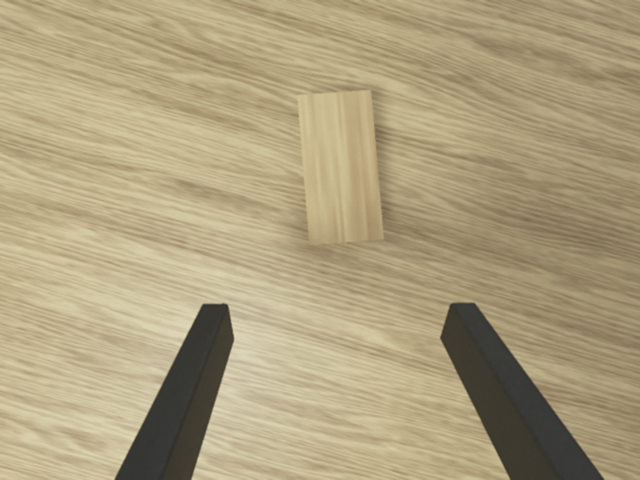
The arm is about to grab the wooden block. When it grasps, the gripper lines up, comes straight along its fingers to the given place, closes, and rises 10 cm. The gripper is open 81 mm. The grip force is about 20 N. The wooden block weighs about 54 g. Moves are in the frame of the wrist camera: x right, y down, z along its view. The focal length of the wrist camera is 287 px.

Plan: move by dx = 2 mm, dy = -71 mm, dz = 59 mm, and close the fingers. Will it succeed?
Yes.
